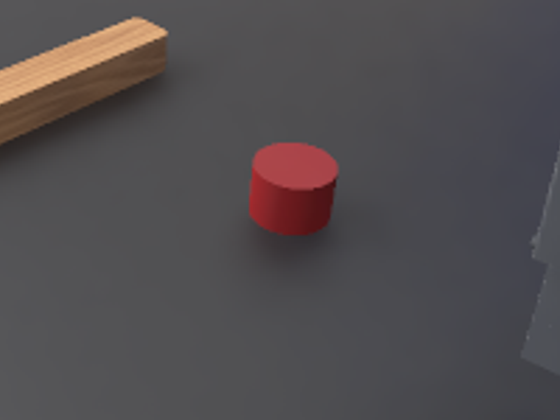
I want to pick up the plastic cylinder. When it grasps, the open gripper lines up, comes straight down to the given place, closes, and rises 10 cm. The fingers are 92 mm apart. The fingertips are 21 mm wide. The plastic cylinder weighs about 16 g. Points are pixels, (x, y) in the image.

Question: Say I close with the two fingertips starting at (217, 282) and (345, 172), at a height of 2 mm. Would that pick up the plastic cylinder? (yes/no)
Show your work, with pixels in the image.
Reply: Way in: clear.
The fingers overlap it by 19 mm from their tips.
Width at the pads: 31 mm
Once gripped, the pads press on it head-on.
Weight: about 16 g
Center of mass: (292, 188), 5 mm horizontally from the middle of where it's gripped
The pads can hold that.
Answer: yes
